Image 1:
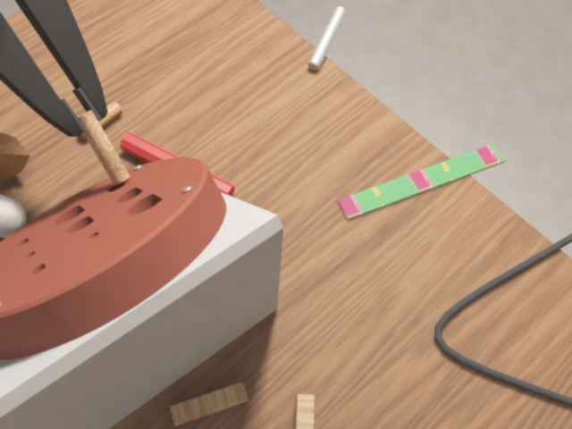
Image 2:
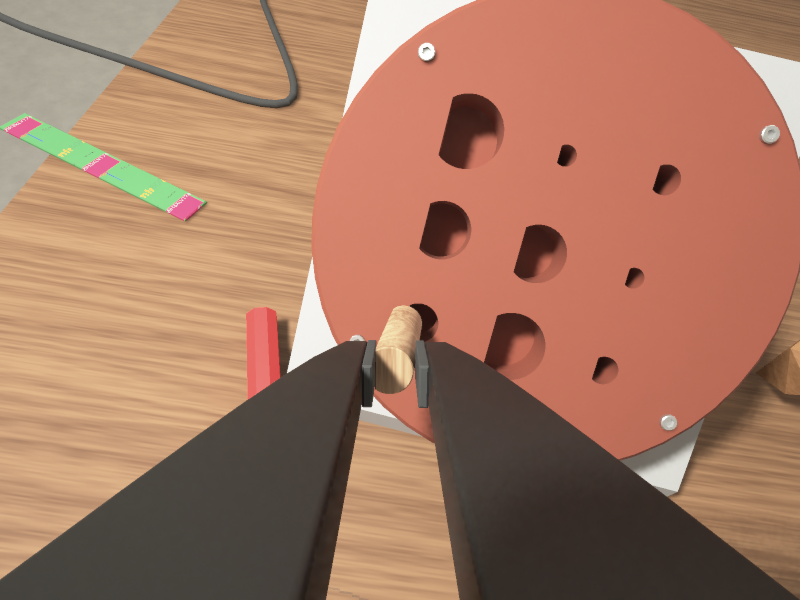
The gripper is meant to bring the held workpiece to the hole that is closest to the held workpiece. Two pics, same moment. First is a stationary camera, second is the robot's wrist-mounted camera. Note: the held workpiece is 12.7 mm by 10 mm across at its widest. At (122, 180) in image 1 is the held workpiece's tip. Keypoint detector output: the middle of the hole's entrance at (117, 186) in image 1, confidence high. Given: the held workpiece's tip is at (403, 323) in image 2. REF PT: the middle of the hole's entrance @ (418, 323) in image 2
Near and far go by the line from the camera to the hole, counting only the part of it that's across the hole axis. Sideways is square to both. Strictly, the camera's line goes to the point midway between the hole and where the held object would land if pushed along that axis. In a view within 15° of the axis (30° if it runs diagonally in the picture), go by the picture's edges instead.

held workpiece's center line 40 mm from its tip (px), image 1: (90, 125)
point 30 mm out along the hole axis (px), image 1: (94, 145)
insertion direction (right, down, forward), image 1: [0.41, 0.83, 0.38]
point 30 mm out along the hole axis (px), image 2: (415, 342)
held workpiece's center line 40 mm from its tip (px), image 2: (392, 360)
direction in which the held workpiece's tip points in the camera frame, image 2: [0.09, -0.21, 0.97]
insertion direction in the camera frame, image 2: [0.06, -0.14, 0.99]
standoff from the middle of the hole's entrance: 2 mm
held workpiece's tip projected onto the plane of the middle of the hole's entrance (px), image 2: (404, 322)
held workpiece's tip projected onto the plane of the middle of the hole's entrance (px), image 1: (123, 182)

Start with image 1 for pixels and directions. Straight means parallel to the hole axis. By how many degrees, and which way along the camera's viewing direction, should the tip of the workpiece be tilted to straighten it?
3.8° away from the camera

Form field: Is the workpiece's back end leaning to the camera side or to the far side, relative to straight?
The back end leans 3.8° to the far side.

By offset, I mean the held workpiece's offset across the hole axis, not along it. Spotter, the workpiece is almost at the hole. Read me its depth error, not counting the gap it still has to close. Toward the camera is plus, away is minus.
-2 mm

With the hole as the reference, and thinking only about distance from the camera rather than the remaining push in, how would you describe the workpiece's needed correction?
Closer to the camera

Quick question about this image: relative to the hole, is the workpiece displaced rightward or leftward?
It's displaced rightward.

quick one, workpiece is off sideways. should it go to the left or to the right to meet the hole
to the left

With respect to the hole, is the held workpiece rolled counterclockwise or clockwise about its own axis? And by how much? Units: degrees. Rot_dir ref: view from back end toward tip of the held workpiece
counterclockwise, 13.1°

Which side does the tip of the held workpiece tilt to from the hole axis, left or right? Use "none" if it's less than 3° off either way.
none
